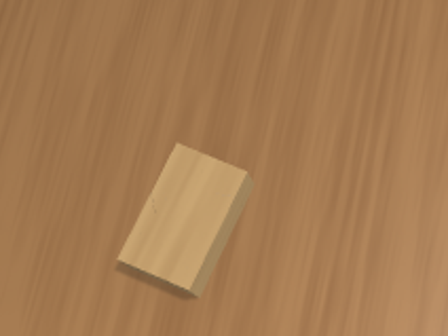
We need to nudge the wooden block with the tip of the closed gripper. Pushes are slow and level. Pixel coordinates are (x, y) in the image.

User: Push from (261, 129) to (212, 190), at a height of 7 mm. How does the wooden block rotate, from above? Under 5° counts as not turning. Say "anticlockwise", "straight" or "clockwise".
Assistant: straight
